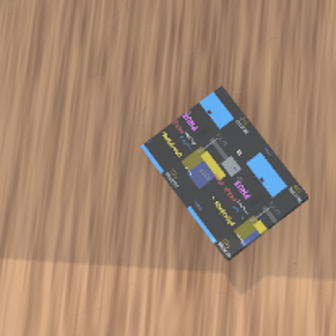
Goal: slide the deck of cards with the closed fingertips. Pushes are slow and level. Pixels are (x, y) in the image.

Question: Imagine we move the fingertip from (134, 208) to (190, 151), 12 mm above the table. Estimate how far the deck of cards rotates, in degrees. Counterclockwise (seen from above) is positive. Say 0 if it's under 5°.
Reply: -23
